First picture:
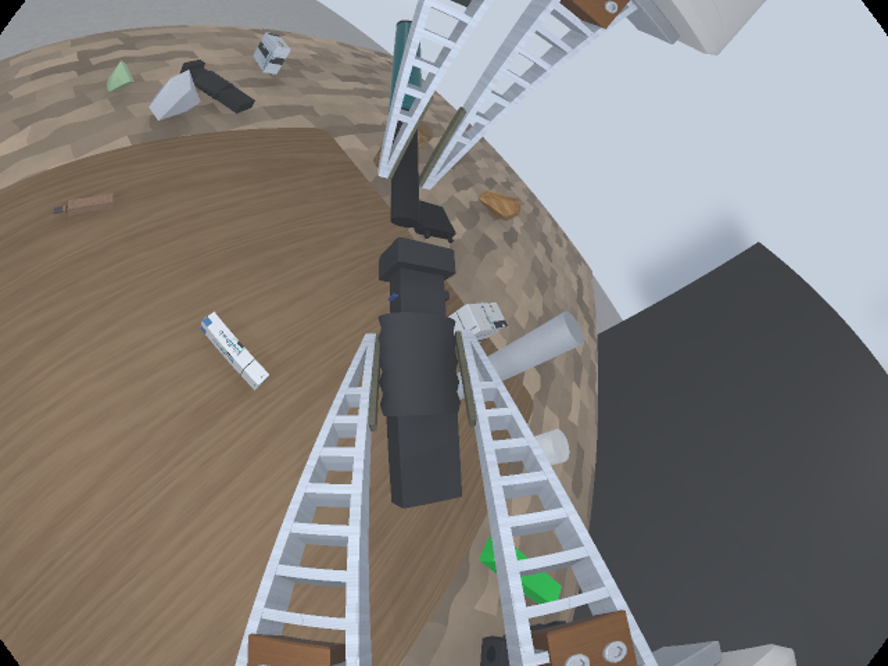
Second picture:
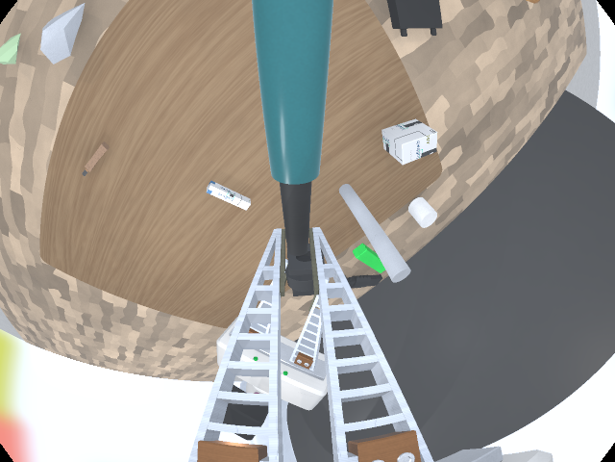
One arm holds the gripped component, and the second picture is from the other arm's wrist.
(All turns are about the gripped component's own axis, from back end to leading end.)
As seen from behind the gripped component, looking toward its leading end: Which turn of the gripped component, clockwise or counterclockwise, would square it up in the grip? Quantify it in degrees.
29 degrees counterclockwise
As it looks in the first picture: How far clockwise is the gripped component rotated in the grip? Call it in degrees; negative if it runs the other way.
29
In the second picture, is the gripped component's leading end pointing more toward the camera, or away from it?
toward
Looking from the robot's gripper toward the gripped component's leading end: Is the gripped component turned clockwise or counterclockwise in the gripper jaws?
clockwise
